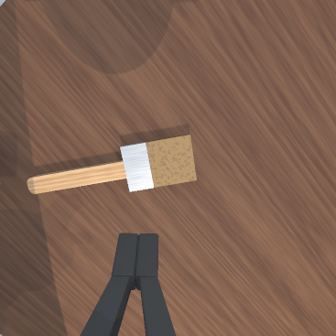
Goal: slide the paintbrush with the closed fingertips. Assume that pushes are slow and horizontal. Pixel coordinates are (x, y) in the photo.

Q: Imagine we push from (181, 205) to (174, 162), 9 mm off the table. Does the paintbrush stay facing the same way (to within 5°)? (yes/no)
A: no
